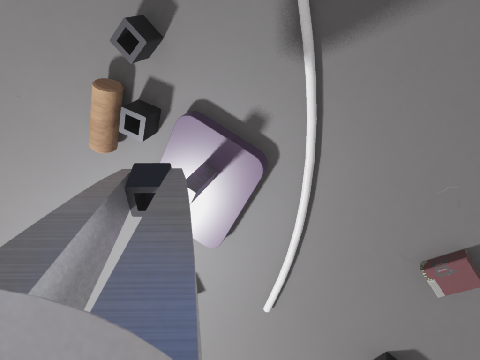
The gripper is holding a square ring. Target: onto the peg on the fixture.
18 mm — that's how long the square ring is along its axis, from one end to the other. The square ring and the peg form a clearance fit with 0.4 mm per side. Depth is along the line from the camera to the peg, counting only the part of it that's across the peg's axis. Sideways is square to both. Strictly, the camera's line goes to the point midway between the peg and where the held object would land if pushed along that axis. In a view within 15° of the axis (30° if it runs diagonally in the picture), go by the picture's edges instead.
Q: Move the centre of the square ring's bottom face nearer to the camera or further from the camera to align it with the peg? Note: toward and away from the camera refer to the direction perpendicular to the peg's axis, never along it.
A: Further

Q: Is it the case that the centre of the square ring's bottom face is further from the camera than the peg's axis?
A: No

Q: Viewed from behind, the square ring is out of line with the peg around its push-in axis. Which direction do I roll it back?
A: Clockwise

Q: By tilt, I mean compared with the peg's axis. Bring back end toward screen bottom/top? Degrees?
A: Toward screen top, 22°

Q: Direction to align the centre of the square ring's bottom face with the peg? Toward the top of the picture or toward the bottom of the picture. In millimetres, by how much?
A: Down, 16.8 mm

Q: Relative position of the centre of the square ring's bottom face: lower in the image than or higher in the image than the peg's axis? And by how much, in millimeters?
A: Higher, 16.8 mm

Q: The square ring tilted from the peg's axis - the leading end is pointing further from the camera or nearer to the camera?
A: Further

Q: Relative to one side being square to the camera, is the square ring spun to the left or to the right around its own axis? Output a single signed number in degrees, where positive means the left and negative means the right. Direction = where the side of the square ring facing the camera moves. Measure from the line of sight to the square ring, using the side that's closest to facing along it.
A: 22

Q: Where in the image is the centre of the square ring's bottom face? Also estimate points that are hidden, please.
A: [155, 177]

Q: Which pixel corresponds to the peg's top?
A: [185, 194]

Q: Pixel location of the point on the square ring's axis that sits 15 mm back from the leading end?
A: [148, 198]

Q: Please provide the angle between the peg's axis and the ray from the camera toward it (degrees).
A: 42°

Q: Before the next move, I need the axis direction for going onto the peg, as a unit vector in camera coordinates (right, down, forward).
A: [0.35, -0.44, 0.83]

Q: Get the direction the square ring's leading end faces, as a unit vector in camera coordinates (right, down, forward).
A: [0.00, -0.62, 0.79]

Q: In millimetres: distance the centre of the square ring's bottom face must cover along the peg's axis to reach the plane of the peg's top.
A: 25.3 mm

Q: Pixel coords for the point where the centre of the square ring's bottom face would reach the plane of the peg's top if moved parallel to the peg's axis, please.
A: [181, 156]

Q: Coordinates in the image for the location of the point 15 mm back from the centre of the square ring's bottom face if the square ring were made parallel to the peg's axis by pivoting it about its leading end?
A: [136, 192]
